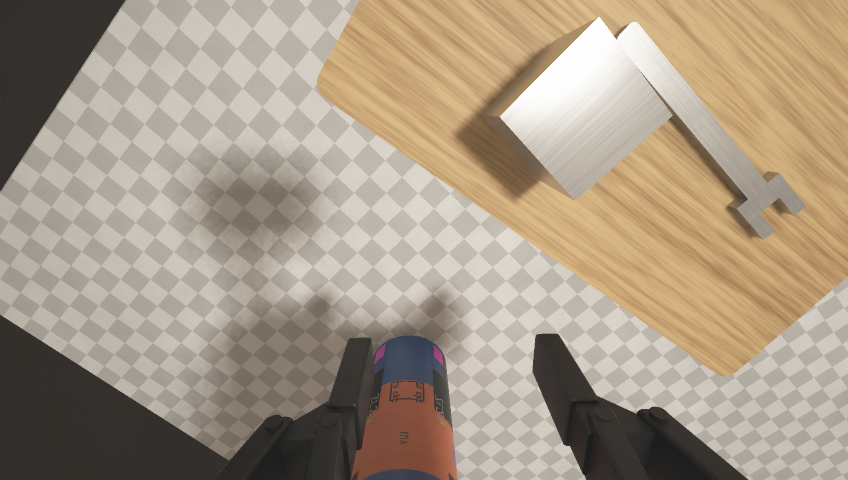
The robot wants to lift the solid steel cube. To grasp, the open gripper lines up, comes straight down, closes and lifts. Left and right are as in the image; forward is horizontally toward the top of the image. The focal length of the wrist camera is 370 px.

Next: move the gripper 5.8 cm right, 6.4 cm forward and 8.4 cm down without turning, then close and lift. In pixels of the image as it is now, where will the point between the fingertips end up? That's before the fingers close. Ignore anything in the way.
(548, 161)

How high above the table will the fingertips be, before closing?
1.9 cm

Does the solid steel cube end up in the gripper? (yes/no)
no
